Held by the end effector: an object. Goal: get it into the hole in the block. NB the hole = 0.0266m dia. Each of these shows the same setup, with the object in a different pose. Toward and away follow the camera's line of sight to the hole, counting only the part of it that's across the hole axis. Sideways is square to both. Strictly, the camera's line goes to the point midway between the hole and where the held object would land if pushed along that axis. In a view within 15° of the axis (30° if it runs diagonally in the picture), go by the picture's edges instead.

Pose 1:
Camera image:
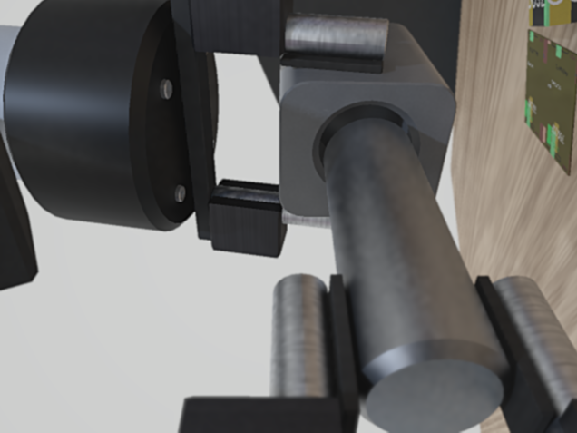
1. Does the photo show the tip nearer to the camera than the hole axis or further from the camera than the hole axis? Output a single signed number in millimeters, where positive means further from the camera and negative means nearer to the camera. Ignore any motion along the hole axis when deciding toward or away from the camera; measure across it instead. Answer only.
0.0

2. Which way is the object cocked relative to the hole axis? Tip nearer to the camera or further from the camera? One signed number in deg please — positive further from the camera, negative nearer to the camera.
0

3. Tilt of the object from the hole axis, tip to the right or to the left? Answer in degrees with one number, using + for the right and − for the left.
0
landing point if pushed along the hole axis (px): (365, 151)

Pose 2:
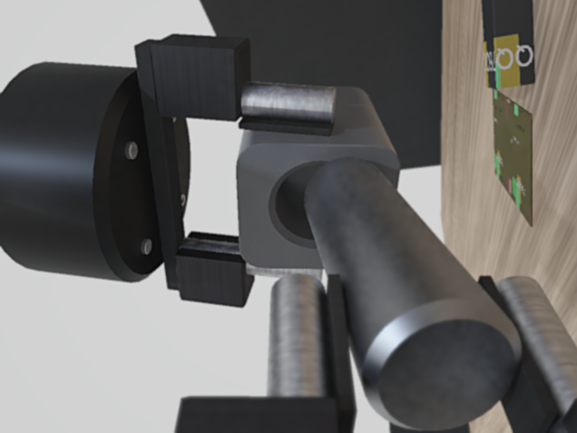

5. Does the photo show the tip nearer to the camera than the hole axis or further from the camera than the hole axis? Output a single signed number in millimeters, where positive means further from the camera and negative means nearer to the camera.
-3.9

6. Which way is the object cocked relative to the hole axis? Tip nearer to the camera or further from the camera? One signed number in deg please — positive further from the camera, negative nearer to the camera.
7

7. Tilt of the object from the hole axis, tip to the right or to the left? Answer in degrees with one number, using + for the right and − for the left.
-6
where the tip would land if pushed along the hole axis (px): (344, 191)

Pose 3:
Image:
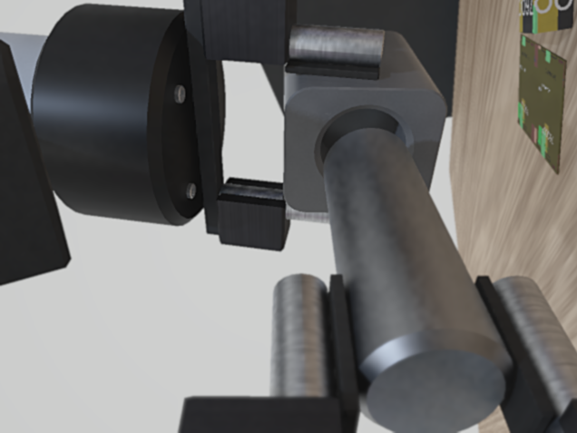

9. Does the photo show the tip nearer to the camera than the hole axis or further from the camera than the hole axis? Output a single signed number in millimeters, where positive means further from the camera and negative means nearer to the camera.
-2.5

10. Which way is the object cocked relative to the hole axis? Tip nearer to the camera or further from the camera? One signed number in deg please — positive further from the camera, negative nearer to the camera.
3

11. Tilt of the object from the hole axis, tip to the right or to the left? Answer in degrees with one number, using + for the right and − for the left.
-1
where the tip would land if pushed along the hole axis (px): (360, 145)

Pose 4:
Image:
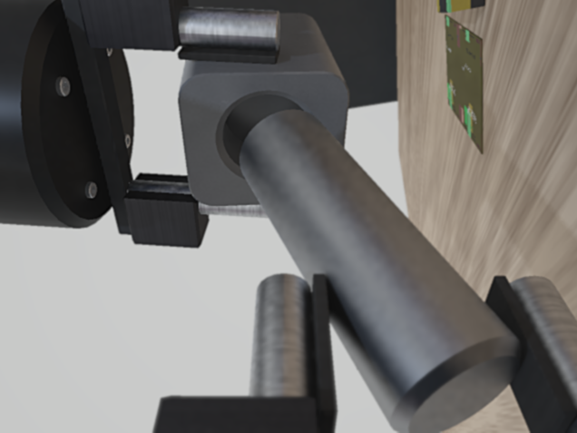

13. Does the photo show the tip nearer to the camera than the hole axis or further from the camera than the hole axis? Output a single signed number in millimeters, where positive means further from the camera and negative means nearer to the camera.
-4.3

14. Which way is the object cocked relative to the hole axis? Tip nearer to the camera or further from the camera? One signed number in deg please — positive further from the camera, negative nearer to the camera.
-6

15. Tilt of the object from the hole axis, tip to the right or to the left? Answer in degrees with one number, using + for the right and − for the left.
-17
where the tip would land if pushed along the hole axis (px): (277, 125)

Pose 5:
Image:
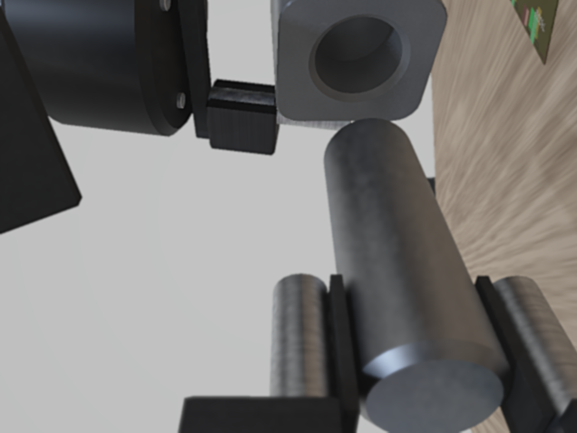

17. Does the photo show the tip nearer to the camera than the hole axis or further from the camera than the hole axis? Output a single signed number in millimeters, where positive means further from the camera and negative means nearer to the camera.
9.5

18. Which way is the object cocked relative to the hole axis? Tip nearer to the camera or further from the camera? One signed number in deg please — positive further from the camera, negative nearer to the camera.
16
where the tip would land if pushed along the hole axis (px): (352, 89)

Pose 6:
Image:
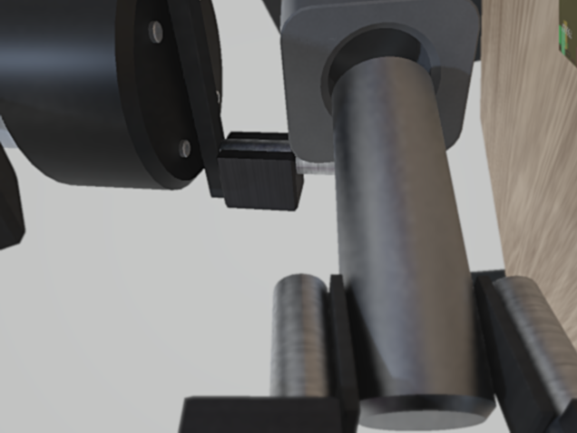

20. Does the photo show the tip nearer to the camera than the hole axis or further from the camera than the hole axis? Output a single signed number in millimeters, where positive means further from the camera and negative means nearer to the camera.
-0.2

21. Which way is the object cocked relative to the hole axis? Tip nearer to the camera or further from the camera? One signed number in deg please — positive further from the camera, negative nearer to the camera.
-16

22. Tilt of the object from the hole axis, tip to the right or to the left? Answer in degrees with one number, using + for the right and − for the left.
8
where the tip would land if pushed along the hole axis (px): (378, 83)

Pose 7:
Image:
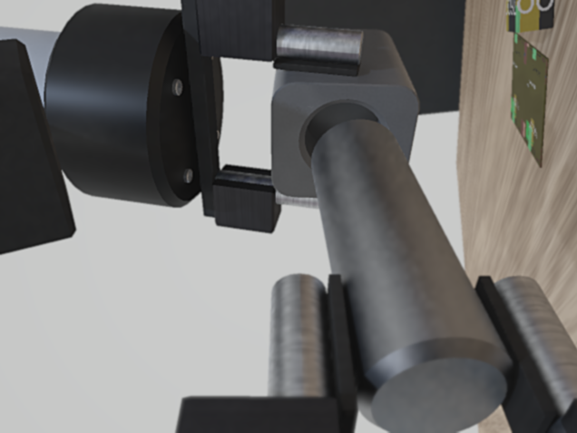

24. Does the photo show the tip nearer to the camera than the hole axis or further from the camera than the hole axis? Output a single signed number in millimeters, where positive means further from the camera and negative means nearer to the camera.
-9.5

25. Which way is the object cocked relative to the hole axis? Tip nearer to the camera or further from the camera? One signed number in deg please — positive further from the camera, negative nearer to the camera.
0

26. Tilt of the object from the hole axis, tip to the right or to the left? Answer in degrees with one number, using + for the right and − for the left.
-5
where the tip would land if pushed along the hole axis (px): (347, 115)

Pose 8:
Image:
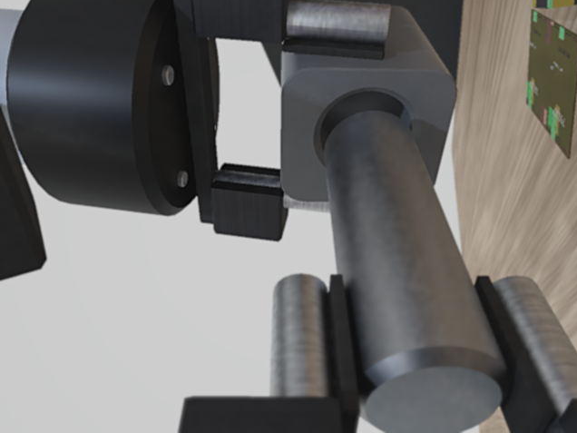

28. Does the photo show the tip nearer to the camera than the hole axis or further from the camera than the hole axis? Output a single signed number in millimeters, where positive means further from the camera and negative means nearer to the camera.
-0.1

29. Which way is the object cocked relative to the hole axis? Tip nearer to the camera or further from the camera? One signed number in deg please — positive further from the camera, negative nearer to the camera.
0

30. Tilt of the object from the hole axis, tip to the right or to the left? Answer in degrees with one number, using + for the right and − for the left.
0
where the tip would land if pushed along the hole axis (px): (365, 137)
